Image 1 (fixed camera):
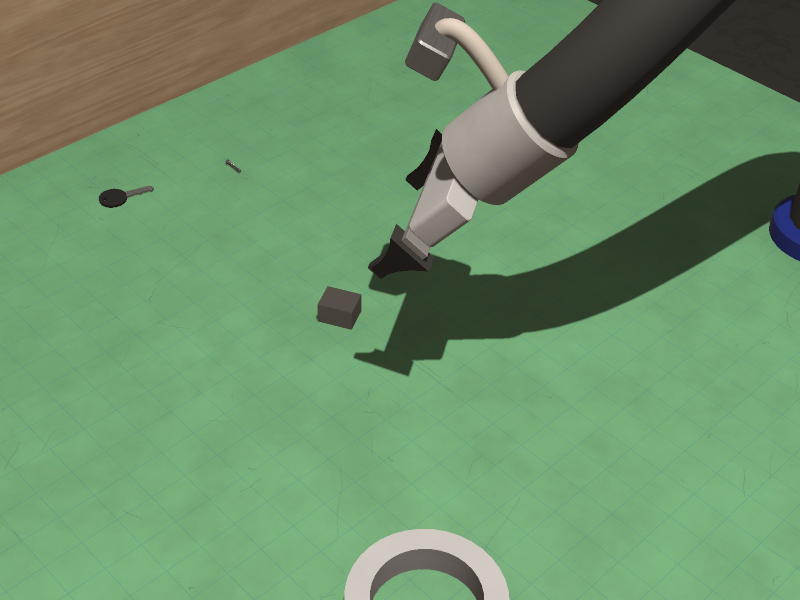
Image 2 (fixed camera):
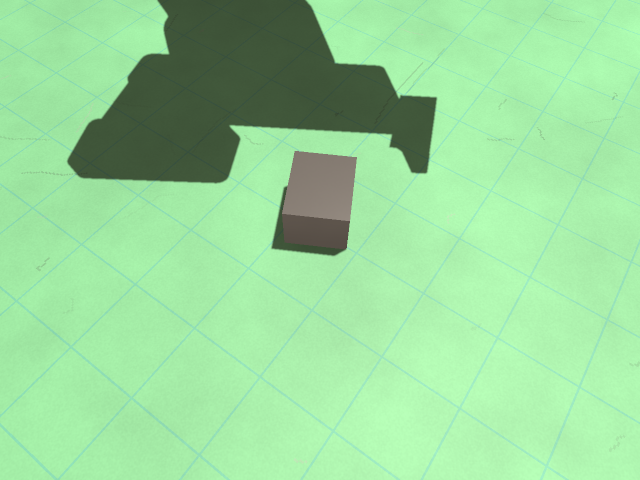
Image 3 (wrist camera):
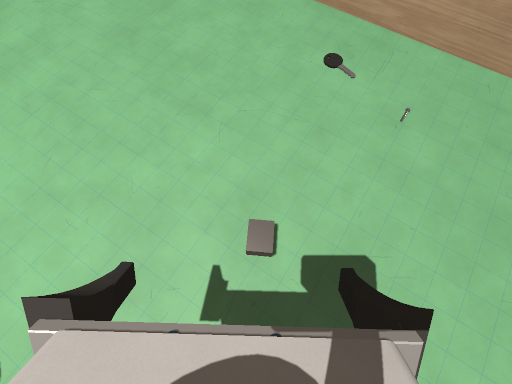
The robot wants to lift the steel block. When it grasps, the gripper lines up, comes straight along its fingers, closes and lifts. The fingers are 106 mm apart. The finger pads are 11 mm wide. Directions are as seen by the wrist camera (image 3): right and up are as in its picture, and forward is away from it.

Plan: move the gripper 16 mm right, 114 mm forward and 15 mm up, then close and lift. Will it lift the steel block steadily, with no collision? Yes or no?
No

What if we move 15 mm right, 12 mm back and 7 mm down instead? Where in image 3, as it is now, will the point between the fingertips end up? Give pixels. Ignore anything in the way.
(266, 299)

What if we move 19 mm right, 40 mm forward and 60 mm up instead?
(269, 167)

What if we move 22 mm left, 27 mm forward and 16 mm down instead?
(205, 288)
